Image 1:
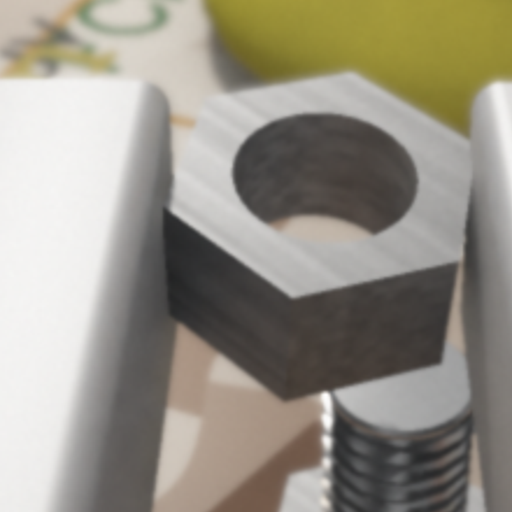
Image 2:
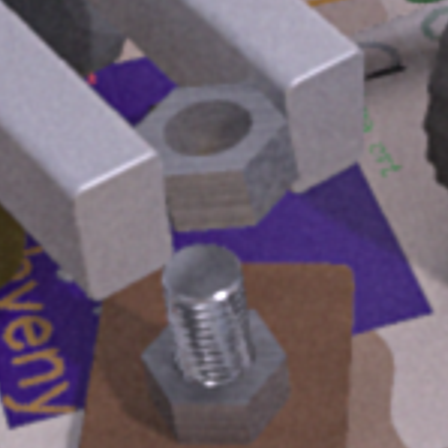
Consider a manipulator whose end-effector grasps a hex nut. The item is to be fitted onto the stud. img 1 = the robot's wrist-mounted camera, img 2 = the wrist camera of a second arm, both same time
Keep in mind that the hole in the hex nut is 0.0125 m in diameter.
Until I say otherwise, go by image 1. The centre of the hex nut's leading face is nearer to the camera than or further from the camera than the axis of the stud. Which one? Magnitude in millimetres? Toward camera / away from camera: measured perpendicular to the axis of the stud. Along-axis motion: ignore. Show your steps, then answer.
Image 1: bottom at [315, 279], stud at [401, 376]
Image 2: bottom at [222, 185], stud at [201, 271]
Let g be the gap along the axis, d the offset away from image 1's camera, and s the offset to the right in image 1
s ≈ -6.6 mm
In image 1 it looks 6.1 mm out along the axis: 0.72 g + 0.69 d + 0.03 s = 6.1
In image 2 it looks 11.7 mm out along the axis: 0.7 g - 0.64 d - 0.32 s = 11.7
Solving: g = 11.3 mm, d = -2.6 mm
Final answer: 2.6 mm nearer
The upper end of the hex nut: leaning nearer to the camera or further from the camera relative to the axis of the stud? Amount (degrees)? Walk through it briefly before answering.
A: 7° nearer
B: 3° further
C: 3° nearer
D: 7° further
If it were straight, the hex nut would be seen about 50° from end-on
It's seen about 43° from end-on
Its upper end leans 50 - 43 = 7° nearer to the camera, so its bottom points further from the camera
Final answer: A
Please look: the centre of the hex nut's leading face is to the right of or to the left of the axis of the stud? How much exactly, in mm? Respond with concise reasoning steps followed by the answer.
Bottom at [315, 279], stud at [401, 376]
Gap along the axis ≈ 11.3 mm
Pushed straight on, it lands at [312, 397]
Its miss has a component of 87.7 px to the left
Scale that way ≈ 13.33 px/mm
Offset = 87.7 / 13.33 = 6.6 mm
Final answer: 6.6 mm left
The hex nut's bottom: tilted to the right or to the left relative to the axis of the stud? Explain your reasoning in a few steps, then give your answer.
Bottom at [315, 279]
10 mm back along its center line: [325, 176]
If it were straight, that would be at [317, 164]
The difference has a component of 8.4 px to the right
At about 14.92 px/mm, that's 8.4 / 14.92 = 0.6 mm
Its upper end leans asin(0.6 / 10) = 3° that way, so its bottom points to the left
Final answer: Left
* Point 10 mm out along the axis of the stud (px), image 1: [407, 273]
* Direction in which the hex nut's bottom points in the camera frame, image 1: [-0.06, 0.81, 0.58]
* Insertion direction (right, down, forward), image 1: [-0.01, 0.88, 0.48]
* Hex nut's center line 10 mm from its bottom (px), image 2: [207, 128]
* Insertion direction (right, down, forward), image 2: [-0.02, 0.63, 0.78]
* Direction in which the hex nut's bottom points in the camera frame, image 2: [0.10, 0.67, 0.74]
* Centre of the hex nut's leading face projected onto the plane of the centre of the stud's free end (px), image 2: [229, 241]
